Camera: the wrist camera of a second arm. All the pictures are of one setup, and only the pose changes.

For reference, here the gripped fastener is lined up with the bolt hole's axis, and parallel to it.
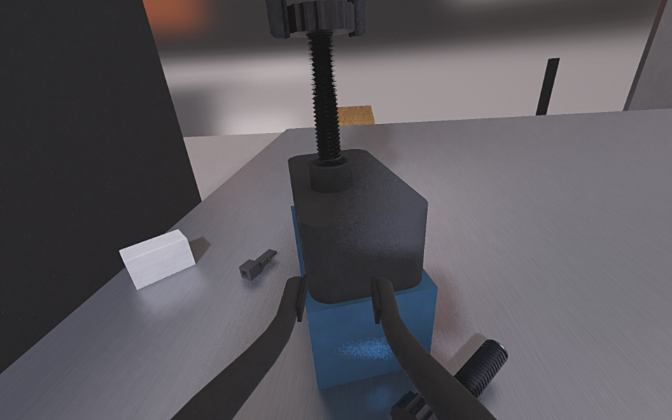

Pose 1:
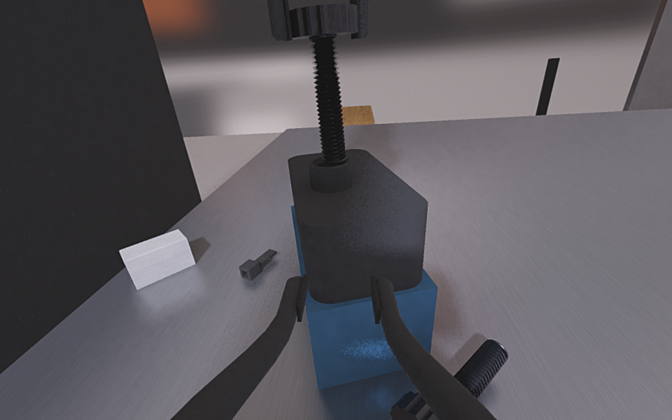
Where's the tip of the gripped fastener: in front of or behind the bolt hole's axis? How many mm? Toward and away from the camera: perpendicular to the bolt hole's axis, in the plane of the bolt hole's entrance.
0 mm
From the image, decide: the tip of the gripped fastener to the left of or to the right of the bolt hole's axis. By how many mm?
2 mm right
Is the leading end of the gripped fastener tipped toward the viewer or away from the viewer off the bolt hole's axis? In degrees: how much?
3° away

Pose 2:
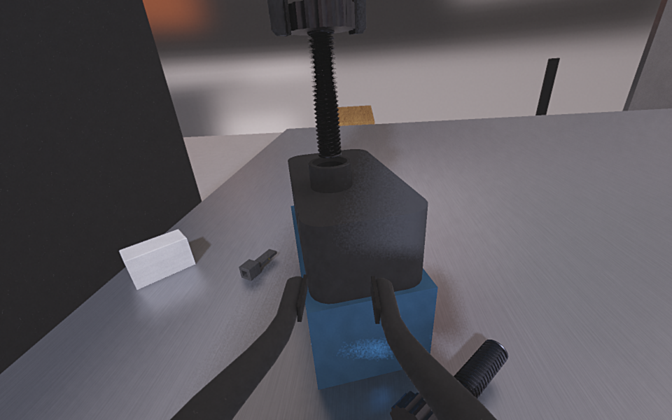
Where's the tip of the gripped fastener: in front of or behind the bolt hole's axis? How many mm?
2 mm behind
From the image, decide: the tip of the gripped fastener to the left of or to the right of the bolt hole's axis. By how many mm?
0 mm
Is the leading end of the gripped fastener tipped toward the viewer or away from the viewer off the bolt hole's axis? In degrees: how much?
0°
